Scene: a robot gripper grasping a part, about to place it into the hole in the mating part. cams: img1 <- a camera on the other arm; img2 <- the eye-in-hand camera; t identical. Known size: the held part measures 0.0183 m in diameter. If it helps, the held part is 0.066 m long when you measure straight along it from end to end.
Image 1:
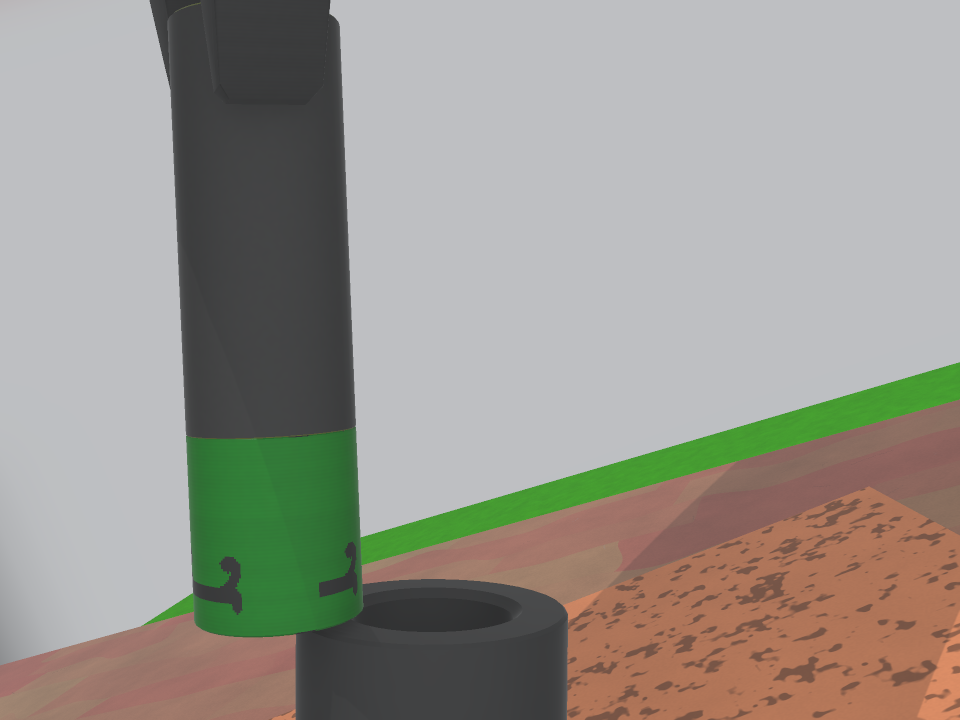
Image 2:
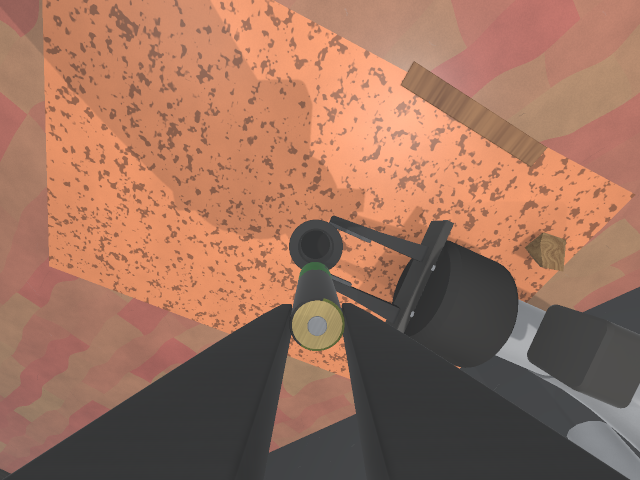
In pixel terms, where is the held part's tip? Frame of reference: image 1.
(280,615)

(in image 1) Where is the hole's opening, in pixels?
(432,607)

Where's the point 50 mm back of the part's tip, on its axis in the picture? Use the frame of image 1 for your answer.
(260,160)

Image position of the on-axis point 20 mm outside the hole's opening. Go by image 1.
(434,436)

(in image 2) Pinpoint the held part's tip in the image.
(315,277)

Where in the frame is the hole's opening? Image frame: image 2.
(316,246)

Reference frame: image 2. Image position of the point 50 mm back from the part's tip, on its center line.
(316,308)

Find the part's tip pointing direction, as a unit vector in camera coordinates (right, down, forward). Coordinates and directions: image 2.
[-0.03, -0.10, 0.99]

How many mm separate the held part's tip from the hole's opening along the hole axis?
0.5 mm

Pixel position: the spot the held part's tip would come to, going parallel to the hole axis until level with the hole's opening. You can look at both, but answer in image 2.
(315,277)

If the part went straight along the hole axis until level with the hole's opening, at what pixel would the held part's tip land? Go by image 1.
(280,620)

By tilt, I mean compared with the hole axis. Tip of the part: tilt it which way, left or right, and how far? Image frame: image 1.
2.7° to the left

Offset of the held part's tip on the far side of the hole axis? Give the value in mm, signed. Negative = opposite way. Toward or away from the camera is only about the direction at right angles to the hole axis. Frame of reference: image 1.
-4.4

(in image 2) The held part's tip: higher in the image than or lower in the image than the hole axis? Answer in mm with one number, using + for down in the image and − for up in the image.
17.7

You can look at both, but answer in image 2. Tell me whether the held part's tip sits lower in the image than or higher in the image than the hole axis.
lower
